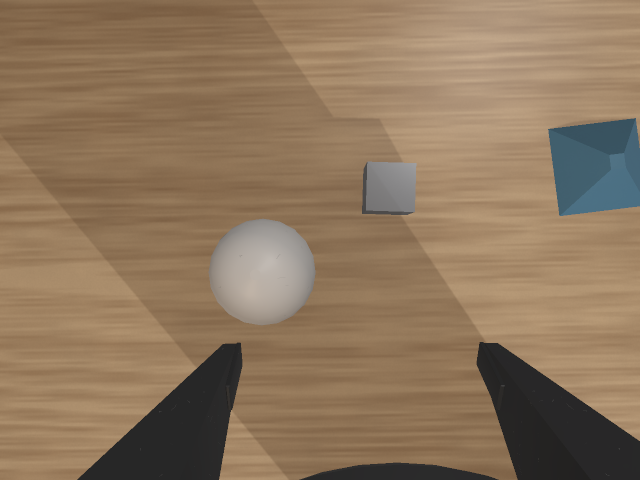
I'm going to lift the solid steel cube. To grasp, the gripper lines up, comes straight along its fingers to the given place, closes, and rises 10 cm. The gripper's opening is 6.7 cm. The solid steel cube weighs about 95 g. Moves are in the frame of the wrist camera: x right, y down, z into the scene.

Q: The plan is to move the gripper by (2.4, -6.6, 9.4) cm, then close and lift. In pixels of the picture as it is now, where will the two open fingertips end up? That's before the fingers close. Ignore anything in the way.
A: (324, 169) and (465, 168)

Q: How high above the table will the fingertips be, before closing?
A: 2.0 cm

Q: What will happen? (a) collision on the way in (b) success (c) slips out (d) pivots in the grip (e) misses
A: b
